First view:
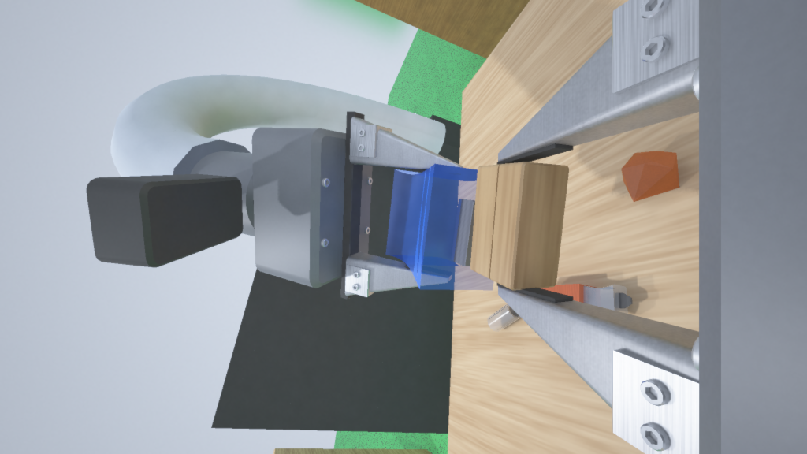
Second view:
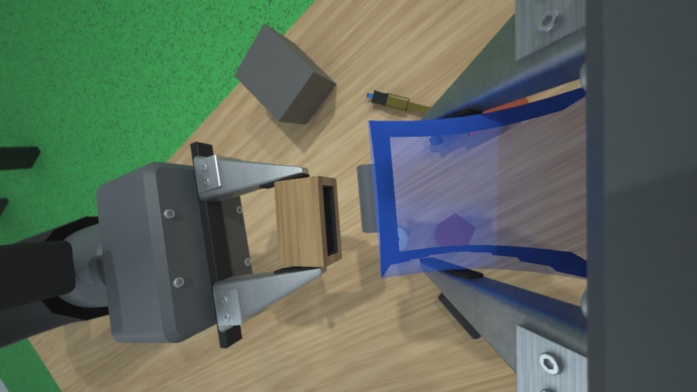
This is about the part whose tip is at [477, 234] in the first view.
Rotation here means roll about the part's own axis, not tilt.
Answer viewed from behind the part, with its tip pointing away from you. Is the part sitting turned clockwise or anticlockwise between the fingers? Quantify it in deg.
anticlockwise, 3°

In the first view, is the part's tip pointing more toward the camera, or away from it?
toward

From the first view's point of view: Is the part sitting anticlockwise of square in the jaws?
no
